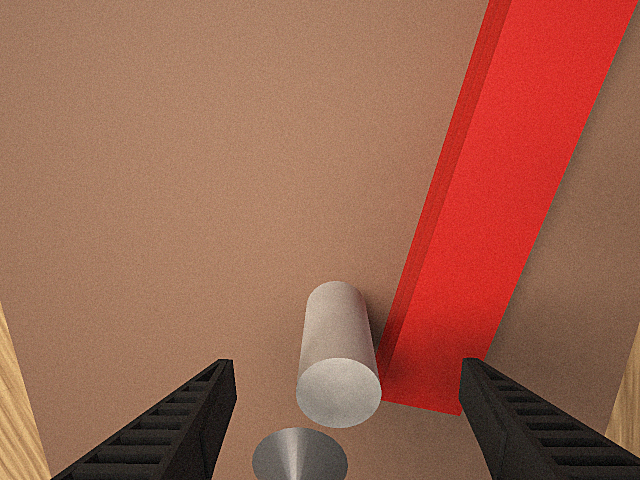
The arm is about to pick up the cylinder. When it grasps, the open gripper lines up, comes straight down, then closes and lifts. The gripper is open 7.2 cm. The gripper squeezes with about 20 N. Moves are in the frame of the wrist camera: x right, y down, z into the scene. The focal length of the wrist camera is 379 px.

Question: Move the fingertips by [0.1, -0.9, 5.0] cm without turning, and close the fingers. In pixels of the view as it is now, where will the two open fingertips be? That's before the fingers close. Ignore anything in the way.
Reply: [262, 318] and [421, 317]

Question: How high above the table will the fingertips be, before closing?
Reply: 3.9 cm

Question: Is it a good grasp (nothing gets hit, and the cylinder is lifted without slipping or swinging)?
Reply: Yes.
